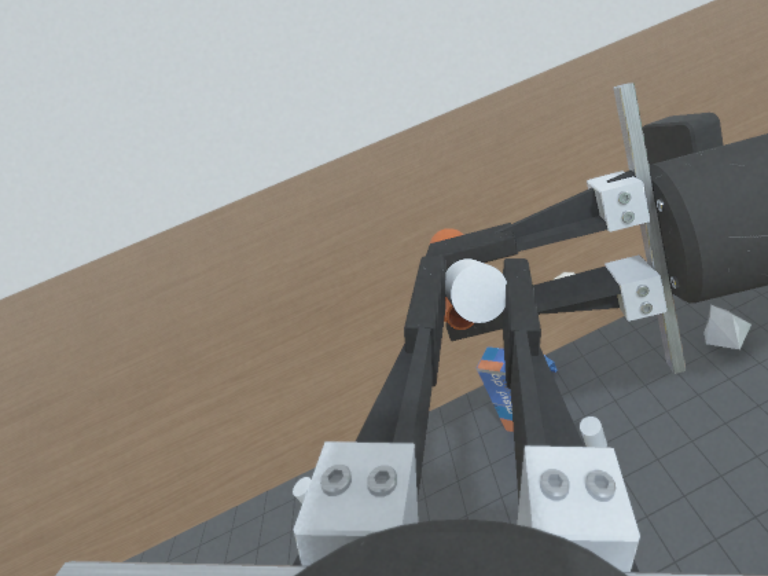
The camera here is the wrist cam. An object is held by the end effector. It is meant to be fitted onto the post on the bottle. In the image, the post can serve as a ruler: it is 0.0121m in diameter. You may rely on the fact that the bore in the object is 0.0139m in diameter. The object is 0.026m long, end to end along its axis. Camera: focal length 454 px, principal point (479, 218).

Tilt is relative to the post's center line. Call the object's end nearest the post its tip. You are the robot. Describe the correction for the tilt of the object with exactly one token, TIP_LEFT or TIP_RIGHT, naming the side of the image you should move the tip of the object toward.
TIP_RIGHT

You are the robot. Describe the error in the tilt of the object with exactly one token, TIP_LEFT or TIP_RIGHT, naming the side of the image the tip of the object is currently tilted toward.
TIP_LEFT

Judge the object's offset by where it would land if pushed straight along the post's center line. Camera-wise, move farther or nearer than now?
Farther

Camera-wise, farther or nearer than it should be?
Nearer

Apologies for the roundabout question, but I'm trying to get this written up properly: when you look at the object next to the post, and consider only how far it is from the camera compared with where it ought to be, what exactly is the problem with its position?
It's too close to the camera

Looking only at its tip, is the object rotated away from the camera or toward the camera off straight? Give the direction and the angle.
Away from the camera, 13°

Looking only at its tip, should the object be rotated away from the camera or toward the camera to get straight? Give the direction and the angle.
Toward the camera, 13°

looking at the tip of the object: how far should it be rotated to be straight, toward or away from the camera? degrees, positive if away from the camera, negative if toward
-13°

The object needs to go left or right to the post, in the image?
Left

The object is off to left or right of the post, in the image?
Right

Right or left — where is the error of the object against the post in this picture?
Right
